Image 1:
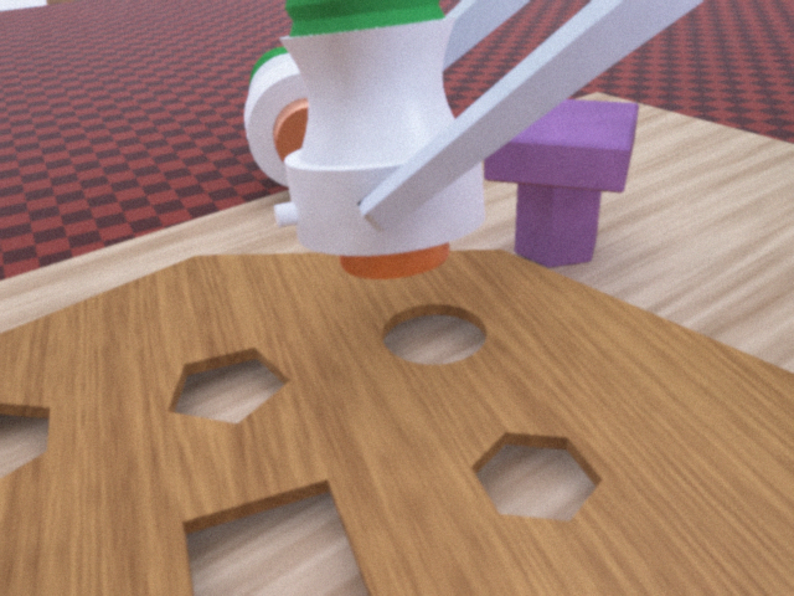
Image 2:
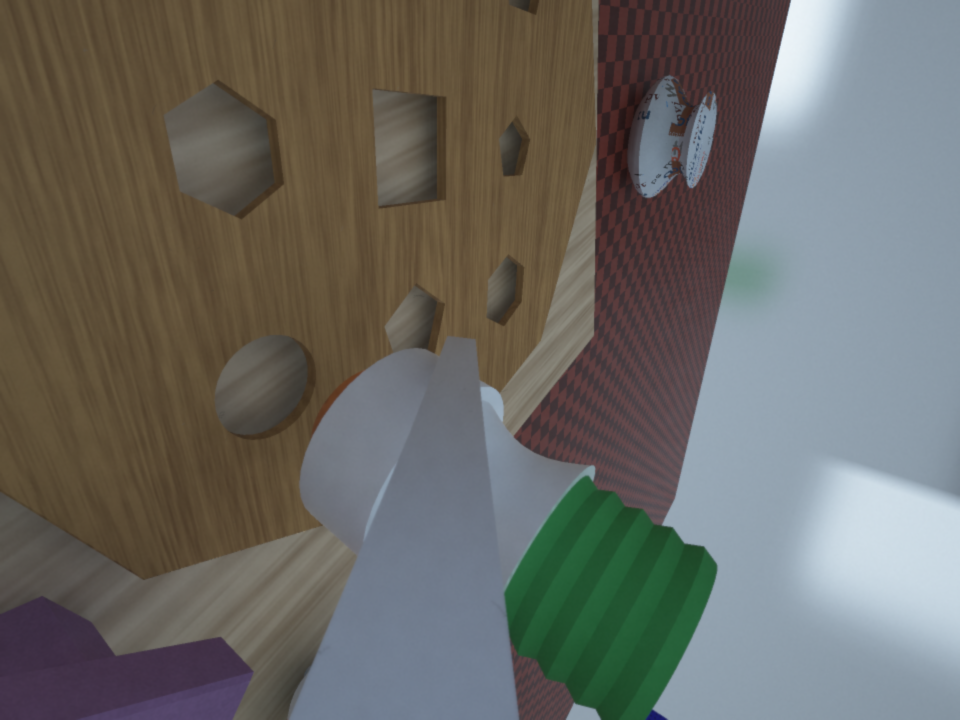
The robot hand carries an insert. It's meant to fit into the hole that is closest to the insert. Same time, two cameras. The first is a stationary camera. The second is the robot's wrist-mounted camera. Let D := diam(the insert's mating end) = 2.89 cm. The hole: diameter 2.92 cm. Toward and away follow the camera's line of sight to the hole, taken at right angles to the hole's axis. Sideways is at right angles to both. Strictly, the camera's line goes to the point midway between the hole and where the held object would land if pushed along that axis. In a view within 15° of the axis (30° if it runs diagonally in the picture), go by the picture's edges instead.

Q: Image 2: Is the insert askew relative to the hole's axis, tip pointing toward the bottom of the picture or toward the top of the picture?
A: Up
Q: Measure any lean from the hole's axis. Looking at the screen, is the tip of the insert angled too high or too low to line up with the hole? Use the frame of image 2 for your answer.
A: Too high
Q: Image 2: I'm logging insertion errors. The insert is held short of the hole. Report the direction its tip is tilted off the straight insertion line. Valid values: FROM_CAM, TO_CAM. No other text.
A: TO_CAM
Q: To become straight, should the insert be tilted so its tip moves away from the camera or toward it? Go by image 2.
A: It should be tilted so its tip moves away from the camera.
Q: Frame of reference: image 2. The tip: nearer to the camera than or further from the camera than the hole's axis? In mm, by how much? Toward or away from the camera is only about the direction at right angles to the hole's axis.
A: Further, 9 mm
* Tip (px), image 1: (395, 260)
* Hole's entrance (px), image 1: (434, 332)
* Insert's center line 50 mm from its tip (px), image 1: (371, 61)
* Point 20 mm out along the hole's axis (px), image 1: (432, 270)
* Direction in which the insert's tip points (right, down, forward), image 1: [0.11, 0.92, 0.37]
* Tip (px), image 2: (355, 415)
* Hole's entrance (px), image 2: (269, 387)
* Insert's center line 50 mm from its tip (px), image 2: (514, 530)
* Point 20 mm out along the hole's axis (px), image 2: (317, 412)
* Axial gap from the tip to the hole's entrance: 23 mm
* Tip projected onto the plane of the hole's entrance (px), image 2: (300, 388)
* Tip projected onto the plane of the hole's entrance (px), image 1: (399, 332)
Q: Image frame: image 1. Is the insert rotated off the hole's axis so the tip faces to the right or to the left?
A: Right
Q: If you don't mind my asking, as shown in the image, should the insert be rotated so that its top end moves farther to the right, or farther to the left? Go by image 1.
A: Its top end should move 4° farther to the right.
